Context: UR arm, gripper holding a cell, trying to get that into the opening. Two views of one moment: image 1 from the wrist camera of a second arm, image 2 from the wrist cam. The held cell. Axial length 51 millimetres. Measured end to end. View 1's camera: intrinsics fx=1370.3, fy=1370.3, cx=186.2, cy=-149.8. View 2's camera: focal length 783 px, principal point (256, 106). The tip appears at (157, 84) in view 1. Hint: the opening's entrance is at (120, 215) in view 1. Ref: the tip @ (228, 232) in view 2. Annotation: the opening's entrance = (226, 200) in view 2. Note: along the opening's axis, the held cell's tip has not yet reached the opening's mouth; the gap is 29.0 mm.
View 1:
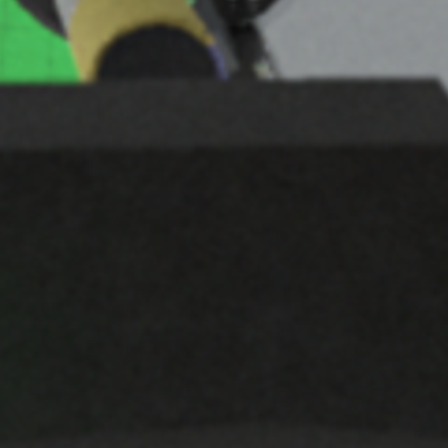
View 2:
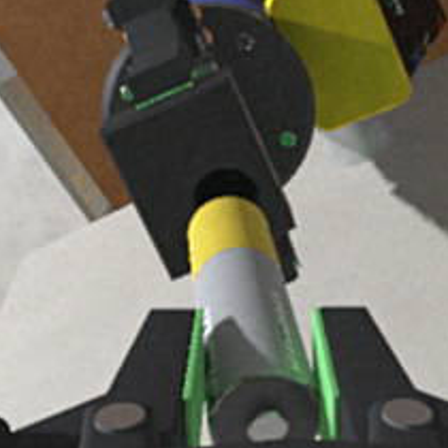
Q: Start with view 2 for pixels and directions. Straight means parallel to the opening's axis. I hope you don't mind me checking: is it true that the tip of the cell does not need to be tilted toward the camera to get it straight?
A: Yes

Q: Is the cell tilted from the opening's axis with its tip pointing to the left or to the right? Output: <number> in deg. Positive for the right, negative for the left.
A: -4

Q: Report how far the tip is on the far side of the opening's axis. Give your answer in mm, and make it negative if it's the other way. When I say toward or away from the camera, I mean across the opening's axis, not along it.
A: -4
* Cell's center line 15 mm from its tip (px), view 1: (136, 40)
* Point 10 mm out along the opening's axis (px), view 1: (122, 168)
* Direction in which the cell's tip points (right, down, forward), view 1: [0.18, 0.16, -0.97]
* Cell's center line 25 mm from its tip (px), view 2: (243, 308)
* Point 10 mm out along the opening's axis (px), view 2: (226, 216)
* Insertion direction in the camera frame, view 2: [-0.05, -0.20, 0.98]
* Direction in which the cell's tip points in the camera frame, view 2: [-0.13, -0.31, 0.94]
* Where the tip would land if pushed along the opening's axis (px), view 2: (226, 184)
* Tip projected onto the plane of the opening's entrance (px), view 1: (162, 197)

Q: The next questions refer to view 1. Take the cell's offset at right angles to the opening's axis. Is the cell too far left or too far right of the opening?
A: right

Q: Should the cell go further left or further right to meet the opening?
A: left
